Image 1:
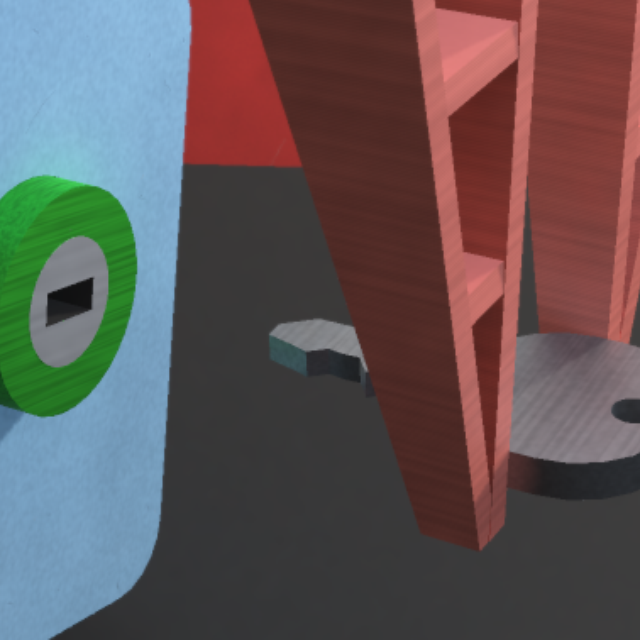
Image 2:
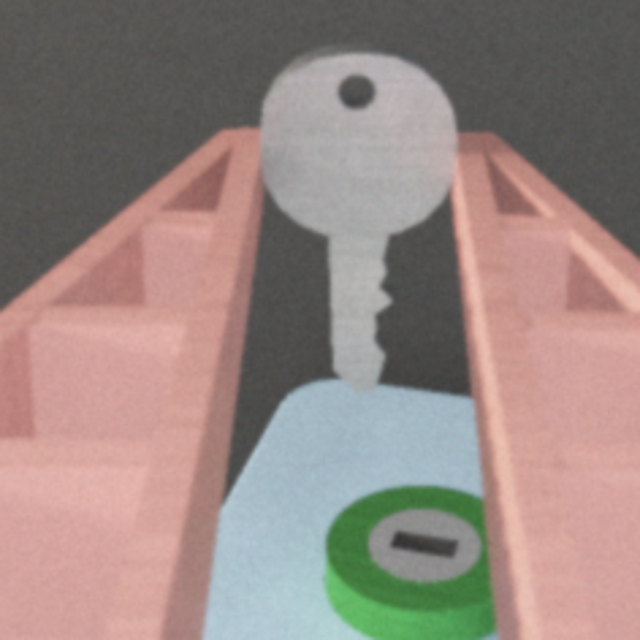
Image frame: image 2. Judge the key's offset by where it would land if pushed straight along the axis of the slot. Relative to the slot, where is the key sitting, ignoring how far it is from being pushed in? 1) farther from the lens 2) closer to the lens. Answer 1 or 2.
1
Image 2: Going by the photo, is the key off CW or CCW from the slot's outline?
It's off 14° CCW.
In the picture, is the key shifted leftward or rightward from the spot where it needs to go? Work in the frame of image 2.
It's shifted leftward.
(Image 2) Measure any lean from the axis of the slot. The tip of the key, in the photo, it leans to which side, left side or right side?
right
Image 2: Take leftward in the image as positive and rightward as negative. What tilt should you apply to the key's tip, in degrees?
2°
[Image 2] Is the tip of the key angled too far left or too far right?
Too far right
